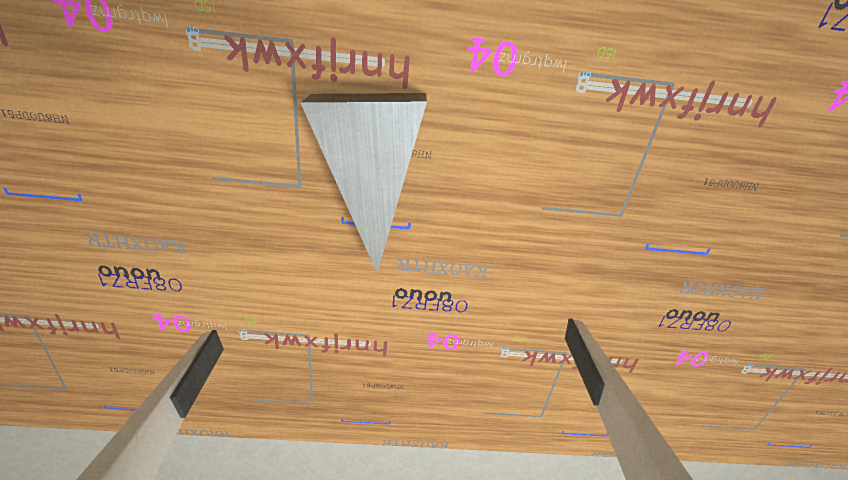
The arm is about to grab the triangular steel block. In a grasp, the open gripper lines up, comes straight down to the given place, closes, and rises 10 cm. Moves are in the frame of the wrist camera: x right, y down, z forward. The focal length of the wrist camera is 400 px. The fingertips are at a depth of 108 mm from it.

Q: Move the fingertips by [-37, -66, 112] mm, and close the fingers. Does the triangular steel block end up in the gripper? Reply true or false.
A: true
